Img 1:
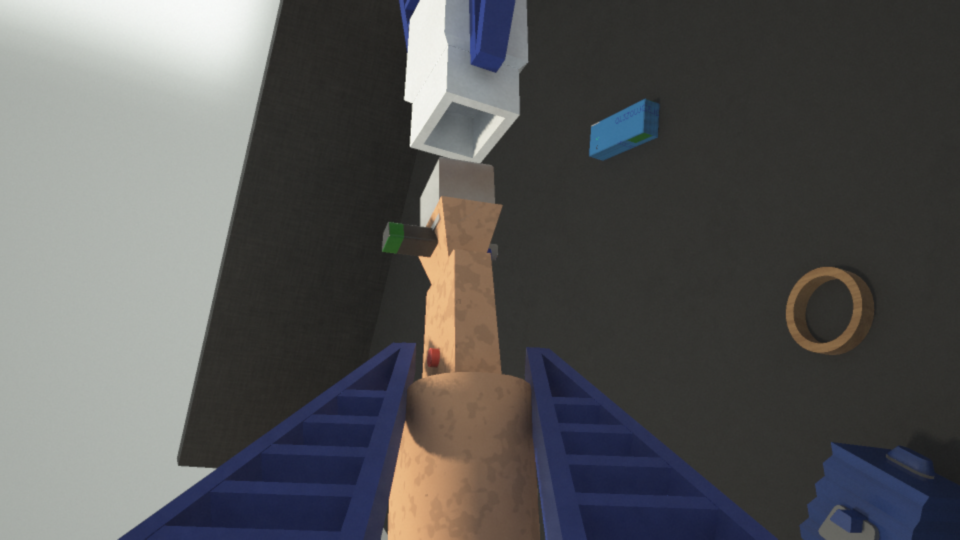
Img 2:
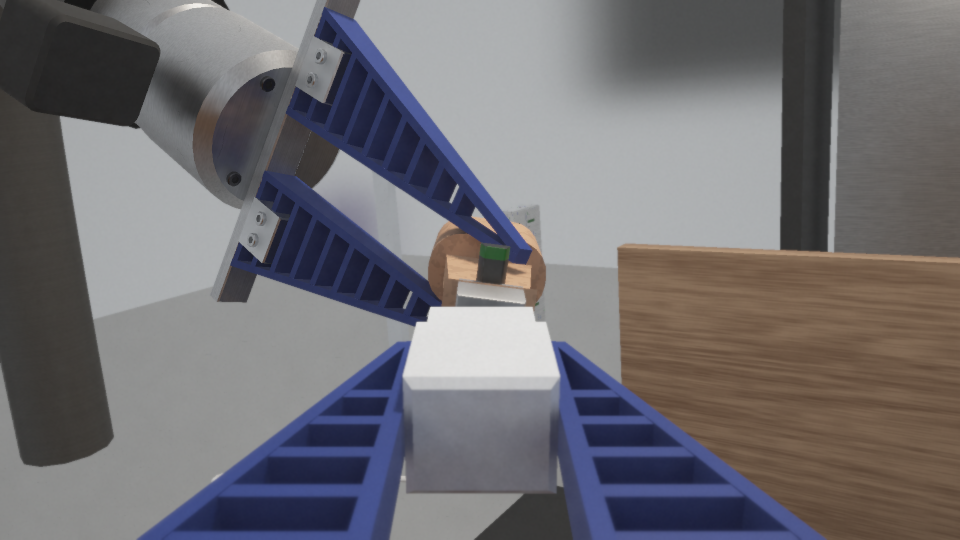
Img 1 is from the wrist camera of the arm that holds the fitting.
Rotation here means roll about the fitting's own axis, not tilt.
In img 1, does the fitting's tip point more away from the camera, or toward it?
Away
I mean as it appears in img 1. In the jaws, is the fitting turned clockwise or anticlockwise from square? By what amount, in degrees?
Clockwise, 17°
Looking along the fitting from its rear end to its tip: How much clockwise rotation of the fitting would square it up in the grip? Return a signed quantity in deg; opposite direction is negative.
-17
